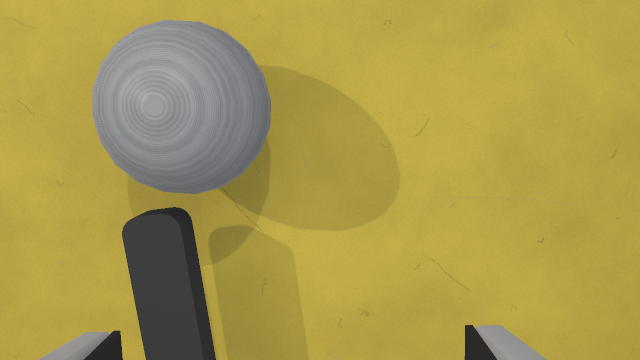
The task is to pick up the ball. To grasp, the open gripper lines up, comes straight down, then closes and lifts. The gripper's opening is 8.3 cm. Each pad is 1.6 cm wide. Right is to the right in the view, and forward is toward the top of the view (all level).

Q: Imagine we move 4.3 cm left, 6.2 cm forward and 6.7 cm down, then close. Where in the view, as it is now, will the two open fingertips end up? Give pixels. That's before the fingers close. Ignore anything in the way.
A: (82, 112) and (302, 106)

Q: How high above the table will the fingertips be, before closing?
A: 2.6 cm

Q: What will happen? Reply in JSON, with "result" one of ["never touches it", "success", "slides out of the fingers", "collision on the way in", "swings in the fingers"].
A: {"result": "success"}
